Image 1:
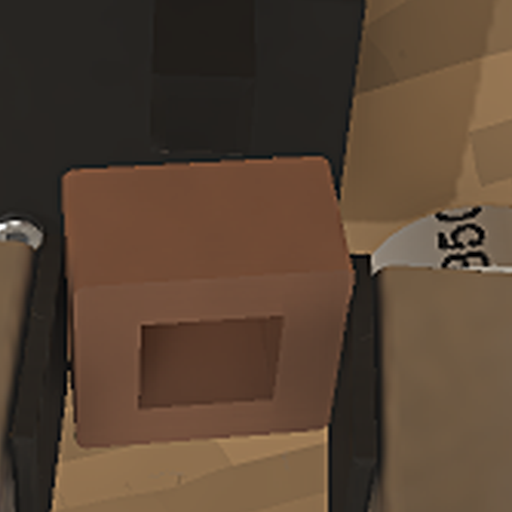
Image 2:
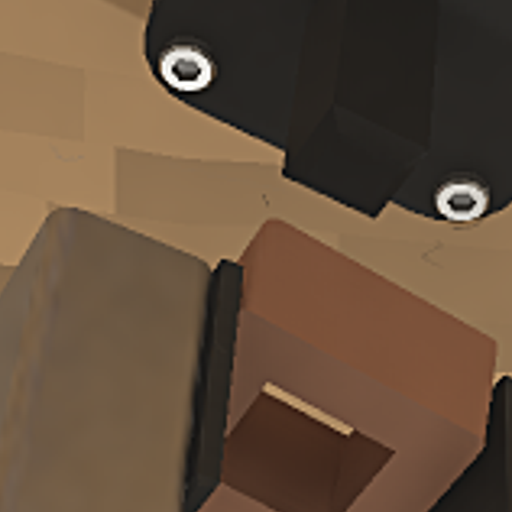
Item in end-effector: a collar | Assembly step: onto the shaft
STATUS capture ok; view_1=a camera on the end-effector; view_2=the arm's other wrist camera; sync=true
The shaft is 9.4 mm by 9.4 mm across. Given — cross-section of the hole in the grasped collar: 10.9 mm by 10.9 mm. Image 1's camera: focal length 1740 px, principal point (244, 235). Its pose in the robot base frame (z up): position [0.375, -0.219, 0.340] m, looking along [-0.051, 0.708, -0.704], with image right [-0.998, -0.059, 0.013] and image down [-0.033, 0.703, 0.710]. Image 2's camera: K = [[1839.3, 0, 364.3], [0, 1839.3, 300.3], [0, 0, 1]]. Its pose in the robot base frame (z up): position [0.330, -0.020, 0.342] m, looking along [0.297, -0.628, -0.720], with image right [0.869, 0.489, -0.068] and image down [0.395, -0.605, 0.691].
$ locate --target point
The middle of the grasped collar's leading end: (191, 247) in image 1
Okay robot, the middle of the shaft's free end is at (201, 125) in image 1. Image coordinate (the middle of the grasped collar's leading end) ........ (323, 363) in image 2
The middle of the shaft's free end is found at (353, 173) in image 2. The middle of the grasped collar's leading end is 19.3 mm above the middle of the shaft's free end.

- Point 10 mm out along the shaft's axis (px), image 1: (201, 201)
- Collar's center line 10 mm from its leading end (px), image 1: (206, 344)
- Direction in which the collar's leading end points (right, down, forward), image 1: [-0.14, -0.75, 0.64]
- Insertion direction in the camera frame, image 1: [-0.01, -0.71, 0.70]
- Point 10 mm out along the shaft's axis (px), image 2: (344, 251)
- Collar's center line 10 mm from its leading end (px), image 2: (301, 445)
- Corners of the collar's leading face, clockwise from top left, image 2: (270, 211), (503, 341), (369, 499), (152, 383)
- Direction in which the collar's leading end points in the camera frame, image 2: [0.15, -0.59, 0.79]
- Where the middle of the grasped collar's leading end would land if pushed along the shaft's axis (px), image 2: (341, 205)
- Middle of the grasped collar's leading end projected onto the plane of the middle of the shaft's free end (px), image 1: (193, 94)
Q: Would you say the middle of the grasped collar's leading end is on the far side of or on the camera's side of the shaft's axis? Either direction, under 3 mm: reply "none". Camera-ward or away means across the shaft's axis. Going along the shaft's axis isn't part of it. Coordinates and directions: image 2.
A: Far side
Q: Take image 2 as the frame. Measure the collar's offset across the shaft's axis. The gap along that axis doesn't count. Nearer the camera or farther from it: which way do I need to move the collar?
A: Nearer the camera.
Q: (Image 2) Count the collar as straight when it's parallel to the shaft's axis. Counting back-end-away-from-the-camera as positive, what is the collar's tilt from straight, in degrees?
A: -6 degrees
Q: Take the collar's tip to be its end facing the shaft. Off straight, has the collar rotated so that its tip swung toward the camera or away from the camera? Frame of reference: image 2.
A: Away from the camera
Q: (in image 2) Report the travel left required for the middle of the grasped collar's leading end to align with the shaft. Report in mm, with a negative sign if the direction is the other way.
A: -1
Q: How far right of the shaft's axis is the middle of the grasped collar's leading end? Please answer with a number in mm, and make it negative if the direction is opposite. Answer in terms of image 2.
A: -1
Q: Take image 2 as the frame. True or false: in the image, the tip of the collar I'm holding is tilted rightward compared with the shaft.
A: True
